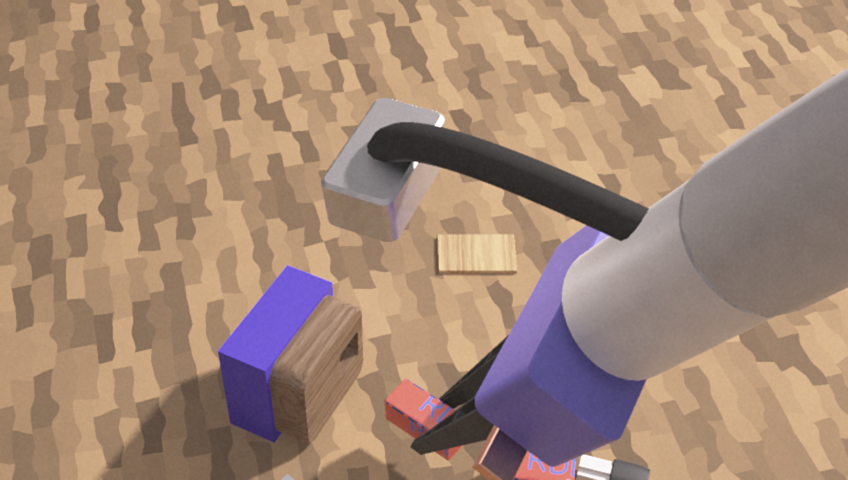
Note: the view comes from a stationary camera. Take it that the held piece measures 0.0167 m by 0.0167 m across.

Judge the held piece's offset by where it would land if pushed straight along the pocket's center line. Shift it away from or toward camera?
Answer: Away
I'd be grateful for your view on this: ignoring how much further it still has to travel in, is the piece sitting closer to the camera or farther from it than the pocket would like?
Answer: closer
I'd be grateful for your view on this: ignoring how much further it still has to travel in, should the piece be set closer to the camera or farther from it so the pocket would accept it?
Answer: farther
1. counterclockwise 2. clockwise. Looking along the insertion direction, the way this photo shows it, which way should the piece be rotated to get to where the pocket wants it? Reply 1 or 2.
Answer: 2
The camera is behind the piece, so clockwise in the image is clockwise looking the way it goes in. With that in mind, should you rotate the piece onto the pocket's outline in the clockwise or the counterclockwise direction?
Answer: Rotate it in the clockwise direction.
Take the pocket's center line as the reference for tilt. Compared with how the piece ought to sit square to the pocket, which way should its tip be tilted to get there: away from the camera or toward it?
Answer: Toward it
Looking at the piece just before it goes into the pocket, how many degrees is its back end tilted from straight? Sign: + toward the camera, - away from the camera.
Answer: +6.1°
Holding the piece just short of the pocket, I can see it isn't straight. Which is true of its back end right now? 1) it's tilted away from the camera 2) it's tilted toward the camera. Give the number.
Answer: 2
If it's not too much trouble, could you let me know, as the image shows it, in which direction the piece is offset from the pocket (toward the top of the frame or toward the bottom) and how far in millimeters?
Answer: Toward the bottom of the frame, 10.8 mm
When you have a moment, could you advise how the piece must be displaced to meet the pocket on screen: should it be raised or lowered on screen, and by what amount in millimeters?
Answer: Raised, 10.8 mm
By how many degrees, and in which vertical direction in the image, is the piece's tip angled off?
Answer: 10.2° up
